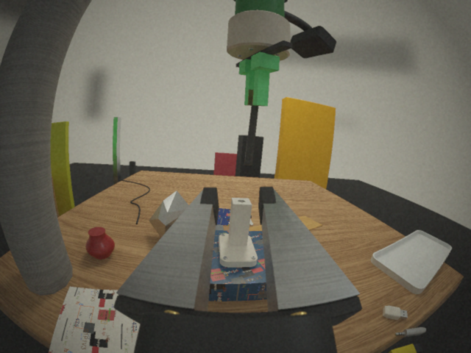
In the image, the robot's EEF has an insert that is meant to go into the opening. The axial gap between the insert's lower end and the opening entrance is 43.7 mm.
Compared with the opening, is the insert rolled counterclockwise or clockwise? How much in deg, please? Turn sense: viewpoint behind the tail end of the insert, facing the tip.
Hard to tell from this view: probably between 10 deg clockwise and 46 deg counterclockwise. I'd look again from closer, or from another side.
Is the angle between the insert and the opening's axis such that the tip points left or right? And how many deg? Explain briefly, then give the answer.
Tip at (247, 164)
50 mm back along its center line: (252, 123)
If it were straight, that would be at (251, 120)
The difference has a component of 1.4 px right
At about 0.87 px/mm, that's 1.4 / 0.87 = 1.6 mm
Its tail end leans asin(1.6 / 50) = 2° that way, so its tip points left
=> 2 deg left
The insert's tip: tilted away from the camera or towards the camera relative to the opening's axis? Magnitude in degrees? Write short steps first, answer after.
If it were straight, the insert would be seen about 82° from end-on
It's seen about 97° from end-on
Its tail end leans 97 - 82 = 15° away from the camera, so its tip points towards the camera
=> 15 deg towards
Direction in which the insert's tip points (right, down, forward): [-0.13, 0.99, -0.05]
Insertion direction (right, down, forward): [-0.08, 0.97, 0.21]
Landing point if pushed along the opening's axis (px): (244, 200)
